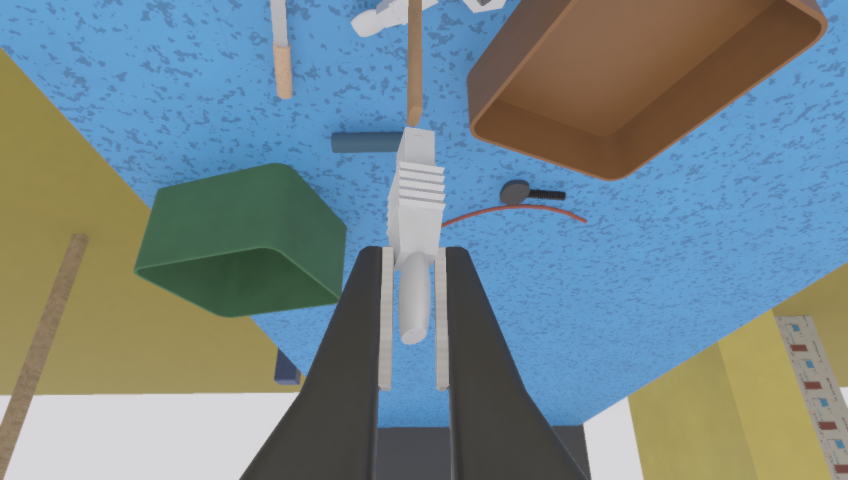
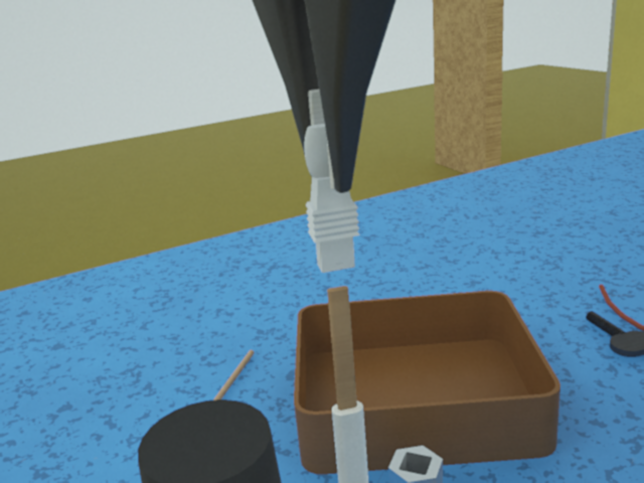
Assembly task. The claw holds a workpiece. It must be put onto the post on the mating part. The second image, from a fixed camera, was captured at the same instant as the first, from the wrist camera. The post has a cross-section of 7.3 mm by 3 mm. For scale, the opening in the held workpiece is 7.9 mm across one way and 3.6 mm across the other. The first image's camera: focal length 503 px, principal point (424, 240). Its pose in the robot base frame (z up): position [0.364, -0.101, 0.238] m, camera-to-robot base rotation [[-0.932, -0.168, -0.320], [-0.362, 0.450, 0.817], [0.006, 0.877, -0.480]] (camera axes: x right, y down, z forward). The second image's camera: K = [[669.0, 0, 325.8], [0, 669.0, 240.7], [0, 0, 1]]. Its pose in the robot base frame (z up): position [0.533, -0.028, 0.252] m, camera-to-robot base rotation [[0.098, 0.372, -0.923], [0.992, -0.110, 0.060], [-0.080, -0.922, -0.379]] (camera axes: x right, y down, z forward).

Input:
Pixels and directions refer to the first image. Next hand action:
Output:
It's lined up and straight, so guide it straight on.
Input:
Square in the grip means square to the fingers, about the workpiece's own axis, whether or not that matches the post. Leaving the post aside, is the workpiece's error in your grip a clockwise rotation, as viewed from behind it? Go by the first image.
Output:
Yes
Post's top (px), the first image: (414, 116)
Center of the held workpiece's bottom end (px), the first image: (414, 143)
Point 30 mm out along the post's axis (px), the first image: (414, 221)
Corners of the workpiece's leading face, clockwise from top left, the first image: (405, 125), (435, 130), (423, 160), (396, 155)
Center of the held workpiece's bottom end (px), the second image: (336, 266)
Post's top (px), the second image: (337, 288)
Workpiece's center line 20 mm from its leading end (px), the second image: (331, 209)
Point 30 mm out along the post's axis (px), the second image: (330, 204)
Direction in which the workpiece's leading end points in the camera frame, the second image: [0.08, 0.92, 0.38]
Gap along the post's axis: 8.3 mm
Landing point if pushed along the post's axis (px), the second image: (338, 288)
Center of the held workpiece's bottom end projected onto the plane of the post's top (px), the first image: (414, 117)
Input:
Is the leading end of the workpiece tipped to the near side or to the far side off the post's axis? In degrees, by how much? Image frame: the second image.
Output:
0°
